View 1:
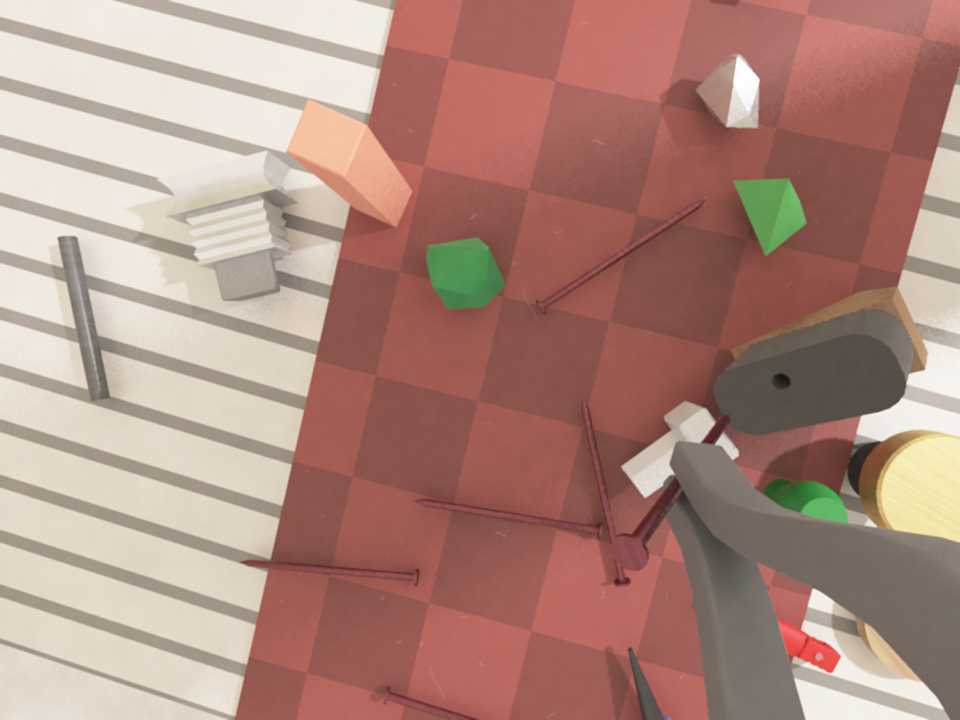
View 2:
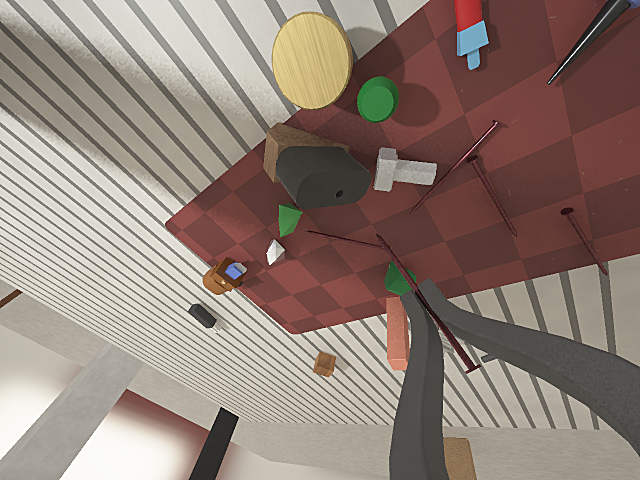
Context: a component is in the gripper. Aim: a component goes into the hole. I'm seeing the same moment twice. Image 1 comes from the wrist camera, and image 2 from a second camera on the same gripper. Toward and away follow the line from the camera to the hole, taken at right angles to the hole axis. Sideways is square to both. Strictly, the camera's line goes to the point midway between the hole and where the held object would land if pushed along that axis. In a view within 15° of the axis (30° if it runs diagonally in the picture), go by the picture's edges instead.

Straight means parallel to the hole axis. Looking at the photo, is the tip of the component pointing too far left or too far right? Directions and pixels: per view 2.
It's pointing too far right.
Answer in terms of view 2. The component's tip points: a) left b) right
b
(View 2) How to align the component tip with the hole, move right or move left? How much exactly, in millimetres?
0 mm
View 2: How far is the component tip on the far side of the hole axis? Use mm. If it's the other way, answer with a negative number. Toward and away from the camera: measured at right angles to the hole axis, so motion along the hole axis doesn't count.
+6
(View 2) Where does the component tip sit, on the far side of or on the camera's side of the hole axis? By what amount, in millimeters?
6 mm to the far side
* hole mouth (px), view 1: (780, 382)
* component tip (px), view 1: (728, 415)
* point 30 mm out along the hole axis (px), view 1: (755, 416)
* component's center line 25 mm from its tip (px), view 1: (706, 445)
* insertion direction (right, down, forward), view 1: [0.64, -0.31, 0.70]
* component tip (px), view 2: (376, 233)
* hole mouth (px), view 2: (340, 194)
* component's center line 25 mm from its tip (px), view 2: (399, 266)
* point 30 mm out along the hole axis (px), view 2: (366, 223)
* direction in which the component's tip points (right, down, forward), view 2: [-0.37, -0.72, 0.59]
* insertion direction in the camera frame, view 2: [-0.47, -0.67, 0.57]
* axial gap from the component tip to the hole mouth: 36 mm
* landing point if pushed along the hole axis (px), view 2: (344, 198)
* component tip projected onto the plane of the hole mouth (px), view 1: (760, 375)
